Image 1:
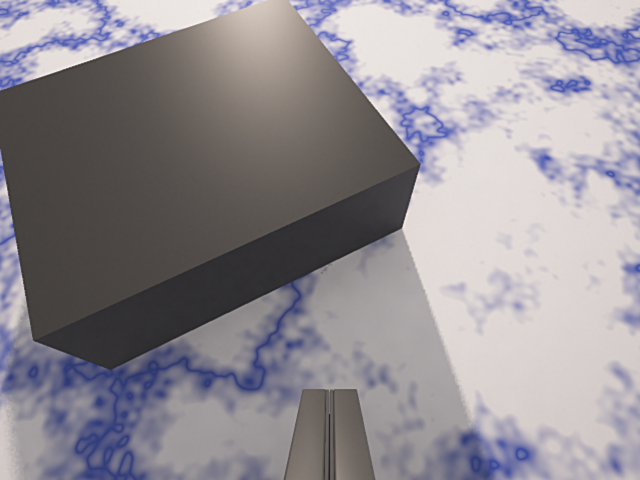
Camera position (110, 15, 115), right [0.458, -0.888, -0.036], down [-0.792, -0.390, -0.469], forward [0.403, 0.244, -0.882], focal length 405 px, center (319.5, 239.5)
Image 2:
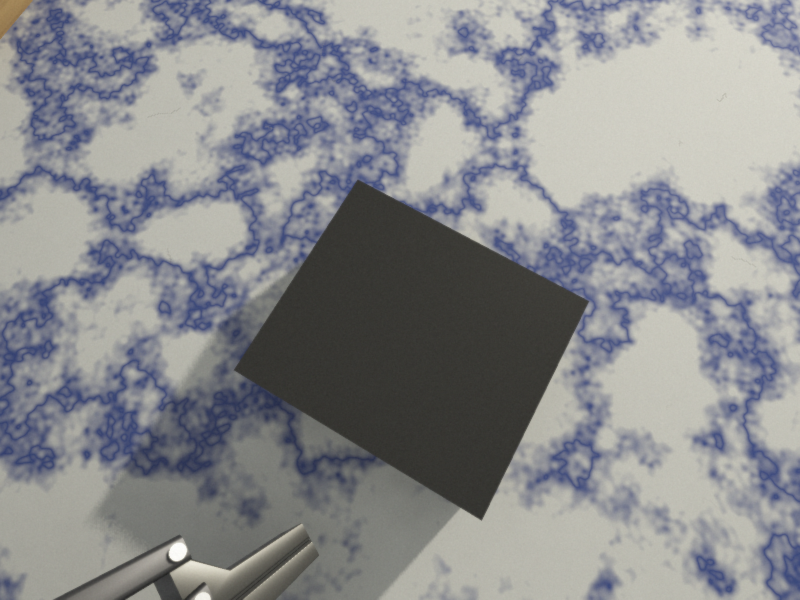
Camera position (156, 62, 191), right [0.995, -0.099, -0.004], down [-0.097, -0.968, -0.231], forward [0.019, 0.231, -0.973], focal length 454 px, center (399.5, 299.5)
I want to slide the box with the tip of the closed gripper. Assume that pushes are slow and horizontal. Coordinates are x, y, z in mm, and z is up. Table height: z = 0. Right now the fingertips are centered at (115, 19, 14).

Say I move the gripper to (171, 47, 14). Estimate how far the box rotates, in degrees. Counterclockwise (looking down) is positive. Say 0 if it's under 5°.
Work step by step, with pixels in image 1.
The push goes from (330, 423) to (330, 195).
In image 1, it goes mostly up.
The center of mass is at (205, 164). Projected to the push's height, it's at (207, 168).
The push's line passes right of the center of mass.
Pushing up, right of the center of mass, turns it counterclockwise.
Answer: 18

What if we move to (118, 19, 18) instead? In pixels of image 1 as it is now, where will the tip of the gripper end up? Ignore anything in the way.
(335, 410)

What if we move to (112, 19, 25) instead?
(322, 434)

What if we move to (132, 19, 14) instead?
(360, 357)
